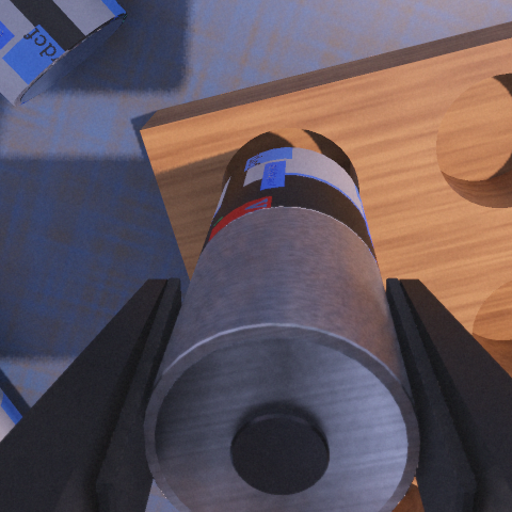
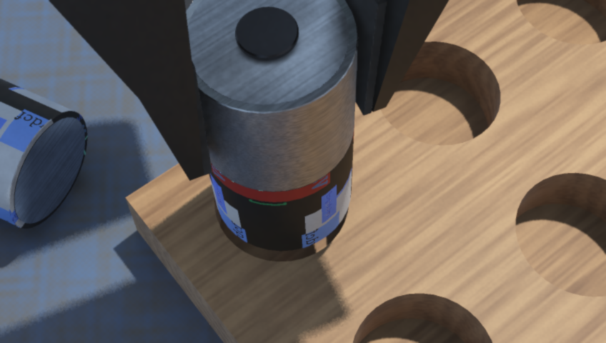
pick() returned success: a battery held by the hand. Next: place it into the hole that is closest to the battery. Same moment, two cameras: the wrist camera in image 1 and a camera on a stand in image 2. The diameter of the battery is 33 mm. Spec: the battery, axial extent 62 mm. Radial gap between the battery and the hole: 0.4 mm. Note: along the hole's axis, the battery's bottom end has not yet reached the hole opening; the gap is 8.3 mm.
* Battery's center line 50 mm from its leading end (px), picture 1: (283, 377)
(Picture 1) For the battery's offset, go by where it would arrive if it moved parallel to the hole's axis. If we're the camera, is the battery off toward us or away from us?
away from us
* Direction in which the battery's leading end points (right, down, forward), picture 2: [0.03, 0.47, 0.88]
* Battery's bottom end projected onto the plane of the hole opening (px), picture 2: (283, 204)
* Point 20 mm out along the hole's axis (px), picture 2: (280, 159)
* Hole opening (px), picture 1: (290, 194)
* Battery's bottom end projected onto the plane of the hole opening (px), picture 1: (289, 199)
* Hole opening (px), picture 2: (281, 199)
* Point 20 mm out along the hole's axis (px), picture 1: (292, 233)
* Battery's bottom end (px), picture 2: (283, 188)
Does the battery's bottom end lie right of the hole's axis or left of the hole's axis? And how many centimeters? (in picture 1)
Left, 0.02 cm
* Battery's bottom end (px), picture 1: (290, 214)
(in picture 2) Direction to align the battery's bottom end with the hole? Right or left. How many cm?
Left, 0.04 cm
